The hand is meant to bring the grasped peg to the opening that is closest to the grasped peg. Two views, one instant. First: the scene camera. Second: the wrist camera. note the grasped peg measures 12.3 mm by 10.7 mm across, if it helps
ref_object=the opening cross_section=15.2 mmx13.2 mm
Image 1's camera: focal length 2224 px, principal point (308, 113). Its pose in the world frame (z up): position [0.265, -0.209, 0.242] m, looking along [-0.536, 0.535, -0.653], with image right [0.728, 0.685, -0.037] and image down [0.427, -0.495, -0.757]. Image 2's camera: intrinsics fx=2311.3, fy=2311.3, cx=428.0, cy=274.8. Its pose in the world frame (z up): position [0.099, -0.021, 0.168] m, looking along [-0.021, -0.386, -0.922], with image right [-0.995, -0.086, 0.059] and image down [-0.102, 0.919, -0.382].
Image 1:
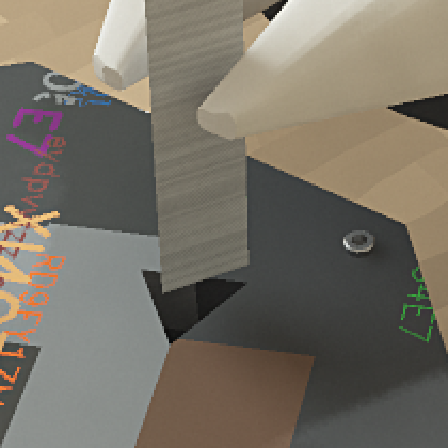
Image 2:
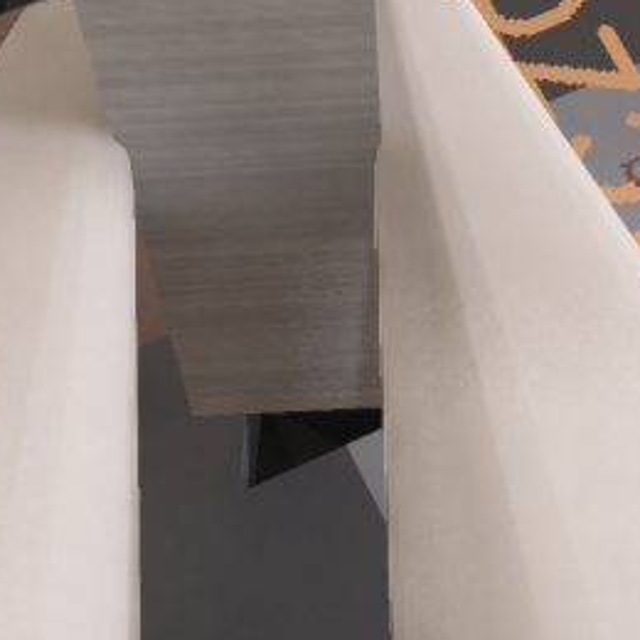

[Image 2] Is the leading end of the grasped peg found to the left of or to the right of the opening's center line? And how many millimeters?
1.6 mm left

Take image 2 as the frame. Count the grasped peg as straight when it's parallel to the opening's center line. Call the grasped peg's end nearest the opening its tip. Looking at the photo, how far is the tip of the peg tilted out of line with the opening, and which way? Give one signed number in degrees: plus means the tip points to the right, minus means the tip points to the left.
4°

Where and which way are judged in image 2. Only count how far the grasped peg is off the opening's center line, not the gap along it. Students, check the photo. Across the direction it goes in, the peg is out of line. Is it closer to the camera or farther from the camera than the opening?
Closer

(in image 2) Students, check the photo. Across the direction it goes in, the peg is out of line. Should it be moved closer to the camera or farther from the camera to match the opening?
Farther

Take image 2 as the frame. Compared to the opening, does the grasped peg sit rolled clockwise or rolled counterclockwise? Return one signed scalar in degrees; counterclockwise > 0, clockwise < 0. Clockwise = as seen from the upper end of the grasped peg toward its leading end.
-23

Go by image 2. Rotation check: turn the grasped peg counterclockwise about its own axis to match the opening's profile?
Yes

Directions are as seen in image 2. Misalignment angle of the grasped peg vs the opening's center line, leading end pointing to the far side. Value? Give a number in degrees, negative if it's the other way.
-1
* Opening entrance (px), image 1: (186, 298)
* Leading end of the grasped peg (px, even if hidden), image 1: (195, 265)
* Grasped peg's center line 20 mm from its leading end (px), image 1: (190, 158)
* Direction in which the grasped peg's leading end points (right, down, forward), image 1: [0.00, 0.72, 0.69]
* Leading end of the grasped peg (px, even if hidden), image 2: (293, 361)
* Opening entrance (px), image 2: (317, 386)
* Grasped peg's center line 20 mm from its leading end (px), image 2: (271, 228)
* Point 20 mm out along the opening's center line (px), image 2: (322, 267)
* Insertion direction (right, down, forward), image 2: [-0.06, 0.38, 0.92]
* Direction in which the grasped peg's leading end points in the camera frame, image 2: [0.00, 0.39, 0.92]
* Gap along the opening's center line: 6.7 mm
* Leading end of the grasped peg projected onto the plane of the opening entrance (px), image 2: (292, 397)
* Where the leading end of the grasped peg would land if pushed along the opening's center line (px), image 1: (198, 300)
